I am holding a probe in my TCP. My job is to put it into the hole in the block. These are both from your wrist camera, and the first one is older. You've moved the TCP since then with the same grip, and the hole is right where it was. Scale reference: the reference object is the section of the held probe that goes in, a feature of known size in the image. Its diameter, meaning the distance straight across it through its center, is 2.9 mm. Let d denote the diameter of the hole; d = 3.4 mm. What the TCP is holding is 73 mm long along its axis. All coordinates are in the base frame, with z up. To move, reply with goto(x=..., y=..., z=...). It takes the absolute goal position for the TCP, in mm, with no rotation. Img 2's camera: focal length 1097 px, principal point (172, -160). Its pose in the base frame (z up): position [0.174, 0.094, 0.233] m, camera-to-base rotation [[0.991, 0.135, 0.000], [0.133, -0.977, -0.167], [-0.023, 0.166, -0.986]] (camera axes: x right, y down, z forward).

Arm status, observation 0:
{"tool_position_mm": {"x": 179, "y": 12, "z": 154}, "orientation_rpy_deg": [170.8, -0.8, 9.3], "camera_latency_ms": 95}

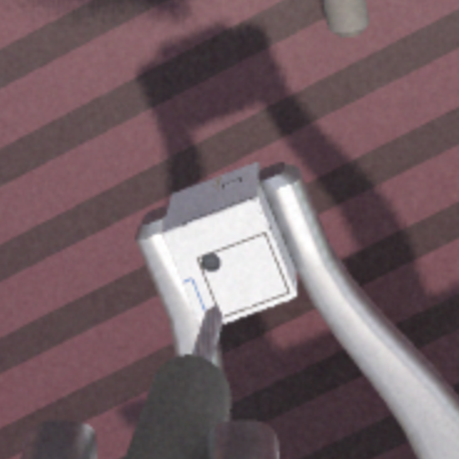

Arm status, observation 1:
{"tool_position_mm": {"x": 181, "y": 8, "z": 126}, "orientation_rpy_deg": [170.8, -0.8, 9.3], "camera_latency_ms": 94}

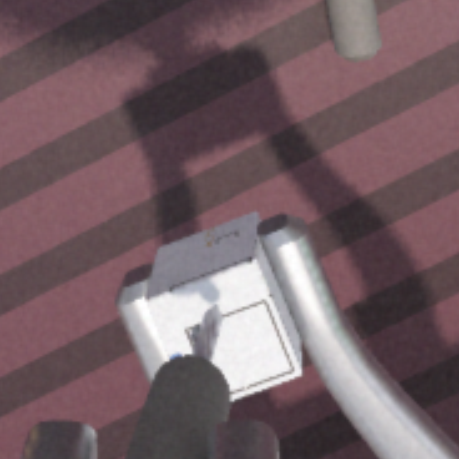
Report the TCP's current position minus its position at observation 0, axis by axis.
{"x": 2, "y": -4, "z": -28}
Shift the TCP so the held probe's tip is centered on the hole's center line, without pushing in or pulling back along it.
goto(x=179, y=3, z=127)
